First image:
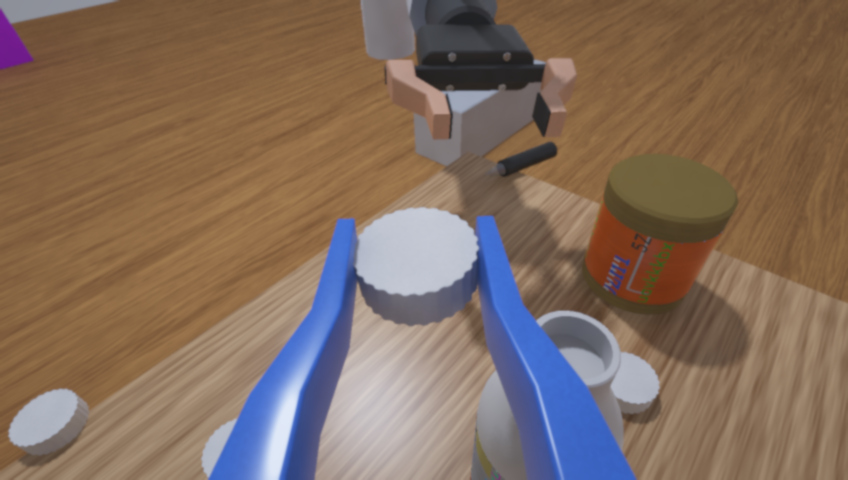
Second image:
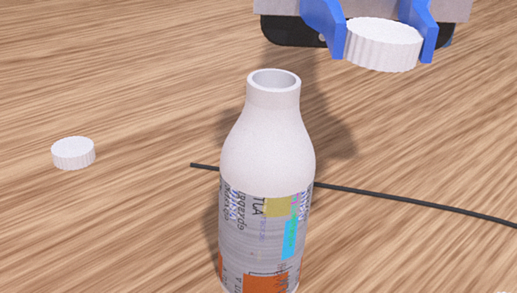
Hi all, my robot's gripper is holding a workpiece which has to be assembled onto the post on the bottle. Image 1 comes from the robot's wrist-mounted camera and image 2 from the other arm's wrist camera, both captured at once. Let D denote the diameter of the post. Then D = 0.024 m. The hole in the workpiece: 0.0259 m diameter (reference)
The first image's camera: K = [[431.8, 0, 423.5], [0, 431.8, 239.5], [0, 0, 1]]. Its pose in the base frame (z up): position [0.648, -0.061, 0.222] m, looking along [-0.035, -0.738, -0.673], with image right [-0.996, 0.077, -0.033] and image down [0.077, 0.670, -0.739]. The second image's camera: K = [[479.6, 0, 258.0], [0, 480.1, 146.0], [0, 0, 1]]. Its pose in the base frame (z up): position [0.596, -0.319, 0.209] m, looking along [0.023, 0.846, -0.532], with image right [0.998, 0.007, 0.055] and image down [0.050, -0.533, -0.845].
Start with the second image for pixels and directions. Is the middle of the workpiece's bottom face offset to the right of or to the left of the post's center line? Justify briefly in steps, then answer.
Lower end at [377, 56], post at [274, 79]
Gap along the axis ≈ 17.7 mm
Pushed straight on, it lands at [369, 96]
Its miss has a component of 96.7 px right
Scale that way ≈ 2.34 px/mm
Offset = 96.7 / 2.34 = 41.3 mm
Answer: right

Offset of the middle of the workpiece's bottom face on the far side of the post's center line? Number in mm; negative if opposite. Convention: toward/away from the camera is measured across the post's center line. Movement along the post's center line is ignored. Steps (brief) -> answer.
The second image: lower end at [377, 56], post at [274, 79]
The first image: lower end at [418, 277], post at [573, 345]
Let g be the gap along the axis, d the offset away from the second image's camera, and s the offset to the right in the second image
s ≈ 41.4 mm
In the second image it looks 11.9 mm out along the axis: 0.91 g + 0.41 d - 0.04 s = 11.9
In the first image it looks 1.5 mm out along the axis: 0.6 g - 0.73 d - 0.33 s = 1.5
Solving: g = 17.7 mm, d = -6.2 mm
Answer: -6.2

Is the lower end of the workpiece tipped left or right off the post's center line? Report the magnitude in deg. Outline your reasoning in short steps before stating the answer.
Lower end at [377, 56]
10 mm back along its center line: [383, 32]
If it were straight, that would be at [382, 32]
The difference has a component of 1.3 px right
At about 2.62 px/mm, that's 1.3 / 2.62 = 0.5 mm
Its upper end leans asin(0.5 / 10) = 3° that way, so its lower end points left
Answer: left, 3°
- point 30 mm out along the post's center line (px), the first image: [601, 267]
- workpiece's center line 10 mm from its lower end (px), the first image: [415, 249]
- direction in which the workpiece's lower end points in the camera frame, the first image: [0.08, 0.74, 0.67]
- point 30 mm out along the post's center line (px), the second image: [279, 11]
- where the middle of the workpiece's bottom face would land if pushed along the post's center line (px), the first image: [421, 320]
